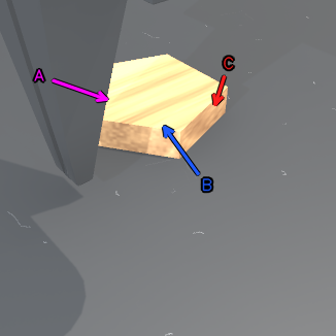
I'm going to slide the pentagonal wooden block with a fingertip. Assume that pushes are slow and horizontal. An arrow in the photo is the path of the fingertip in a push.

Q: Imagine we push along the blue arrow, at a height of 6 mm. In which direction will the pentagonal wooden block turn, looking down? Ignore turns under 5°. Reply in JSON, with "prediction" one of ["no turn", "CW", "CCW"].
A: {"prediction": "no turn"}
